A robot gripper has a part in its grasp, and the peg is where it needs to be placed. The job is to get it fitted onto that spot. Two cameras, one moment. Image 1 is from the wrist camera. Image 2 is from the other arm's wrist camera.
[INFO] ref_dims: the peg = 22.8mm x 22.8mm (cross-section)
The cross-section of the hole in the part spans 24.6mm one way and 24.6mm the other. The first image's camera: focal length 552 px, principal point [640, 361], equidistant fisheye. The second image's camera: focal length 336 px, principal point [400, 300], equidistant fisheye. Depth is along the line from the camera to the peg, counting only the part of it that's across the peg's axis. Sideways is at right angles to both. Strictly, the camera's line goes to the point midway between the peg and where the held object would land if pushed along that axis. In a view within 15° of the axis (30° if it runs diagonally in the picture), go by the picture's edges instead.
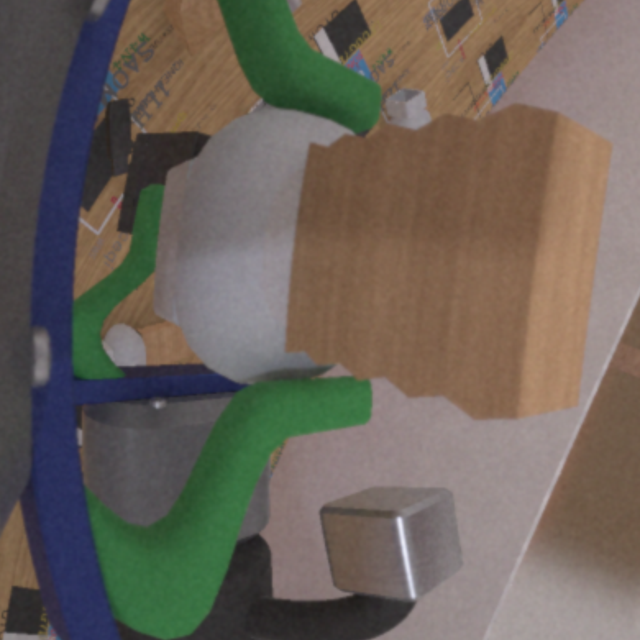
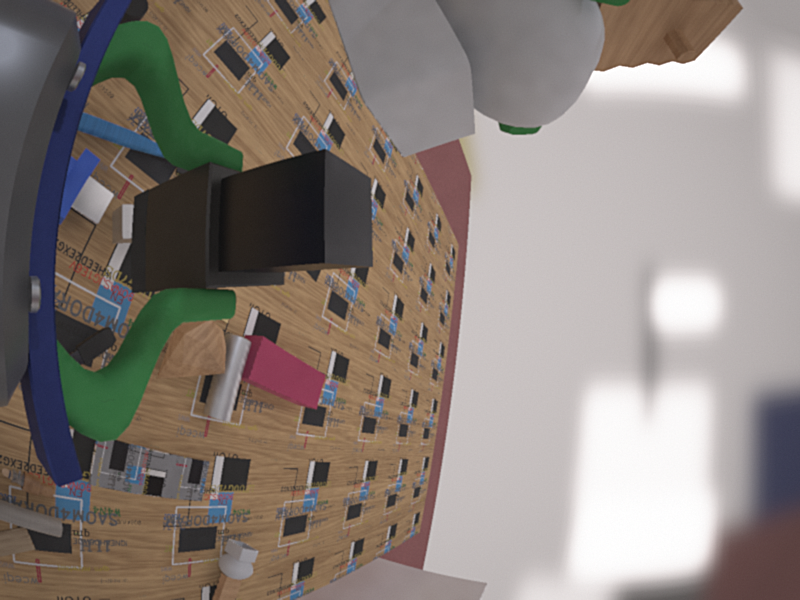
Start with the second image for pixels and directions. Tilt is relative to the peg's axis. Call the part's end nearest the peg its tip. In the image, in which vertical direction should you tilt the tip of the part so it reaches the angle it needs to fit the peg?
Up
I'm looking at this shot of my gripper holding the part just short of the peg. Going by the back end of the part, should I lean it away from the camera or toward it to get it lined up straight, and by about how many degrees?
Toward the camera, 11°
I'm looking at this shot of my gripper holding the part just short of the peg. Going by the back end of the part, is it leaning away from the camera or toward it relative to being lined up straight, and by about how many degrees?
Away from the camera, 11°
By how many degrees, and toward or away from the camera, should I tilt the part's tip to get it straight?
11 degrees, away from the camera.
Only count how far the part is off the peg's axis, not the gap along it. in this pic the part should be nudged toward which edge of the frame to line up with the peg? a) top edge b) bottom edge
b
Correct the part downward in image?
Yes
